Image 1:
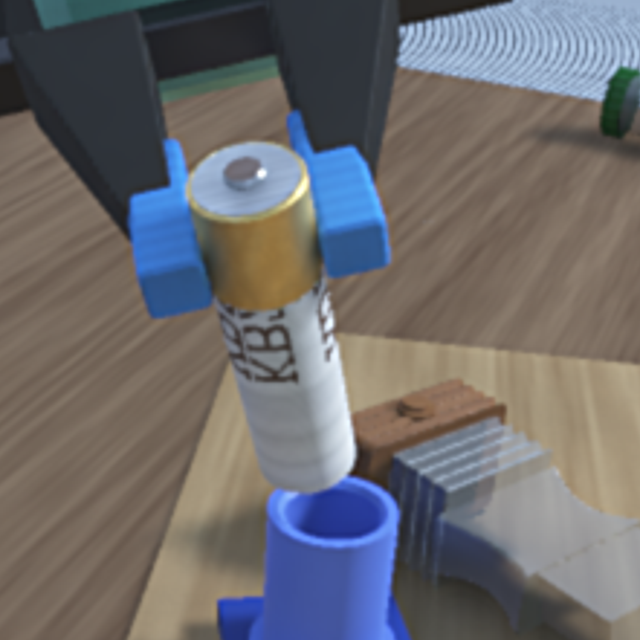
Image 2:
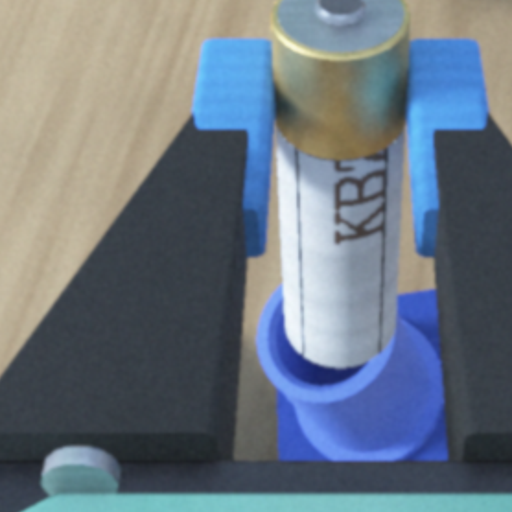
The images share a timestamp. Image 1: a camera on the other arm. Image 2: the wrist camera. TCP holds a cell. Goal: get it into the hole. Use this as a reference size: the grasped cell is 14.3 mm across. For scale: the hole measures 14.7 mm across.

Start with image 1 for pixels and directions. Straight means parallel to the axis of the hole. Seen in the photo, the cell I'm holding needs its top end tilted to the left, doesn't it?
No

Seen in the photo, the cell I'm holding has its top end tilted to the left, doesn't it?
Yes

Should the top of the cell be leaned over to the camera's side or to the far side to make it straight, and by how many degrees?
To the far side, 20 degrees.

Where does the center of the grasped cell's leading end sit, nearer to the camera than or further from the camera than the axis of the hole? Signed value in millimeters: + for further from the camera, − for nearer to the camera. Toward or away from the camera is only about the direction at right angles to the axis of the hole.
1.3

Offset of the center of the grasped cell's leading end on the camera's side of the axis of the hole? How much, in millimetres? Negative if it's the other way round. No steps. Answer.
-1.3

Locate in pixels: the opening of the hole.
(333, 509)

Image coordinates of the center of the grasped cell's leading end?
(307, 457)

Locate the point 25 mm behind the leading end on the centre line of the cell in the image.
(280, 335)

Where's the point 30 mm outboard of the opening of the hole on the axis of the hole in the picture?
(348, 325)

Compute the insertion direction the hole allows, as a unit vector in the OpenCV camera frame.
[-0.07, 0.81, 0.58]

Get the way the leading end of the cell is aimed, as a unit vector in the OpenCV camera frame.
[0.12, 0.58, 0.81]

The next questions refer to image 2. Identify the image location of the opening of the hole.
(325, 330)

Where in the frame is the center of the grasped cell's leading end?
(340, 322)

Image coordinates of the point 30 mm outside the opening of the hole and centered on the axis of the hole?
(259, 240)

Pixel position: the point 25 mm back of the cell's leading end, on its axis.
(340, 186)

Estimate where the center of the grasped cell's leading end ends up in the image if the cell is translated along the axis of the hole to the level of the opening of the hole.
(354, 342)

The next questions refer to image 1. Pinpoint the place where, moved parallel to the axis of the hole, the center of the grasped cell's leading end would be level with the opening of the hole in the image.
(304, 502)

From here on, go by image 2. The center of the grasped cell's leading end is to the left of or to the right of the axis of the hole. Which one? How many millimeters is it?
4.1 mm right

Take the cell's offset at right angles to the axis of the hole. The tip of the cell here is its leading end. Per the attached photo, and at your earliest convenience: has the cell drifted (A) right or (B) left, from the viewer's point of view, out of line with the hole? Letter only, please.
A
